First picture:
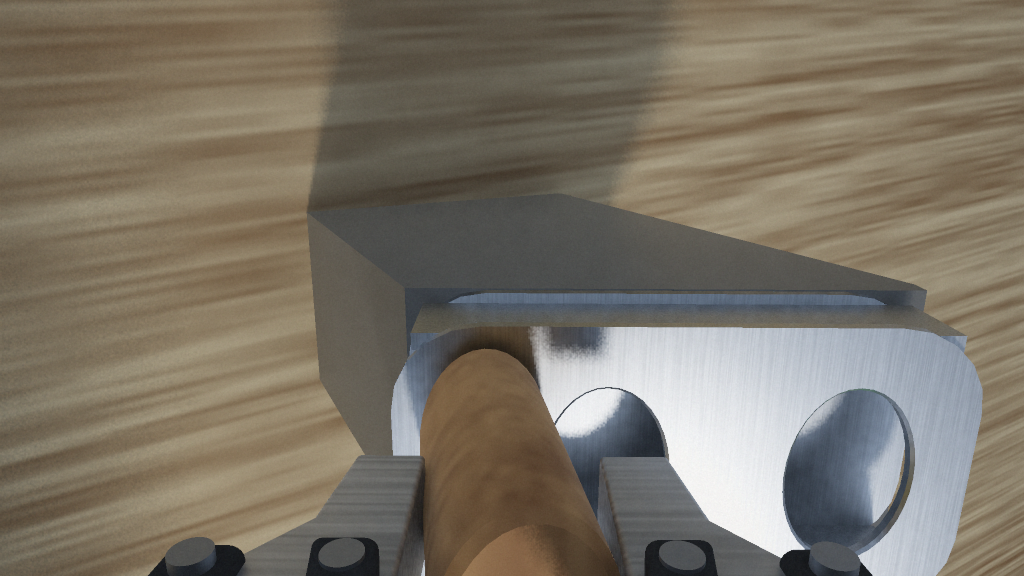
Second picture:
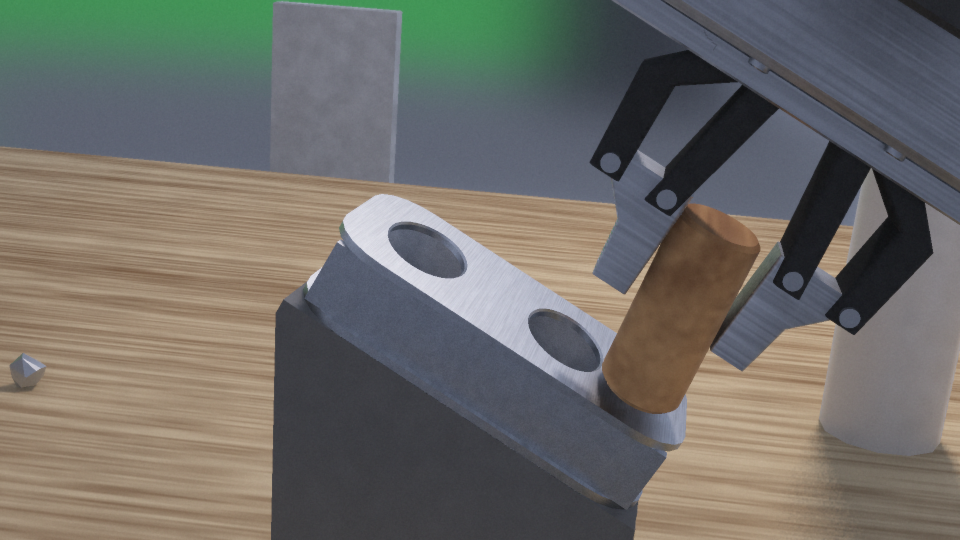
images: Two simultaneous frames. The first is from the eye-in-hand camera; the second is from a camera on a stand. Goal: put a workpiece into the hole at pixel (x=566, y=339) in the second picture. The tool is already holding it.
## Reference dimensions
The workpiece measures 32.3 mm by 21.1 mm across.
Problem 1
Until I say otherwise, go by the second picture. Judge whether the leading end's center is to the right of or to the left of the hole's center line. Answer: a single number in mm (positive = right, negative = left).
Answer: 21.6
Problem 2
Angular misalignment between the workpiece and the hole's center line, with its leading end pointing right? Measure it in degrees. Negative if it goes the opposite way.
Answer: 9
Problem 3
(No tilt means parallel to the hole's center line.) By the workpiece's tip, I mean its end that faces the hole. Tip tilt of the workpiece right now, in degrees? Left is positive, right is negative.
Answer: -9°
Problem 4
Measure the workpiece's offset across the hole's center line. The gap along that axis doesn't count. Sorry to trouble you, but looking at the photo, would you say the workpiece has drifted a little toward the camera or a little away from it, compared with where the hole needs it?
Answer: toward
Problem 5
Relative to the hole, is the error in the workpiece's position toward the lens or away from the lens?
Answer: Toward the lens
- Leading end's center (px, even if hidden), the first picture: (484, 437)
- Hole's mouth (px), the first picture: (604, 476)
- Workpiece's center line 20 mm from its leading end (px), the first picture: (499, 508)
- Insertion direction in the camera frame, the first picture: [0.01, -0.28, 0.96]
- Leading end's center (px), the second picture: (639, 386)
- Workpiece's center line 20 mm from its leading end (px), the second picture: (674, 316)
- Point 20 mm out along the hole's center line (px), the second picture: (609, 276)
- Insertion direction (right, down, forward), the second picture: [-0.51, 0.80, 0.32]
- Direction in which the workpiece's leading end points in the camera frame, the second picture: [-0.38, 0.87, 0.31]
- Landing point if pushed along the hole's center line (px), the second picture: (631, 396)
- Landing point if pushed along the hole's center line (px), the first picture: (484, 428)
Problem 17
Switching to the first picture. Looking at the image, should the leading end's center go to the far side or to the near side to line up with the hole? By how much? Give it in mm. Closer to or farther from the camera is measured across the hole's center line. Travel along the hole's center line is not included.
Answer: 10.9 mm to the far side
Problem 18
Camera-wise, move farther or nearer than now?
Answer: Farther
